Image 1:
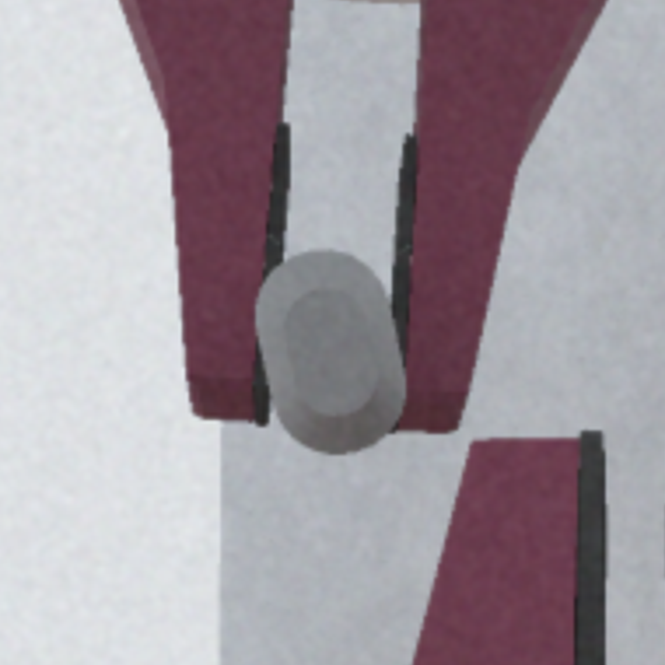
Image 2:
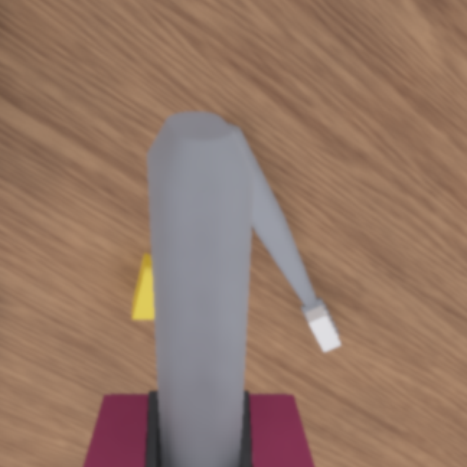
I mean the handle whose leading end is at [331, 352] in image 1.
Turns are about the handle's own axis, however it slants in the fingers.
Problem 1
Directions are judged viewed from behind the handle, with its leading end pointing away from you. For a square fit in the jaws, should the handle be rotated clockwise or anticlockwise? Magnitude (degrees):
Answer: anticlockwise, 16 deg
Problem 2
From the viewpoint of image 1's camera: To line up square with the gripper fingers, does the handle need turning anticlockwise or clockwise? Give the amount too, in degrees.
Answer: clockwise, 16 deg
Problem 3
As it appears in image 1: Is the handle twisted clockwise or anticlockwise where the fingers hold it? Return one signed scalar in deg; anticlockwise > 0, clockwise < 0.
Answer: 16
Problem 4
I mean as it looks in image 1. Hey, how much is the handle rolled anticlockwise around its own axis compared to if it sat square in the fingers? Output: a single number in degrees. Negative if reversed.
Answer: 16
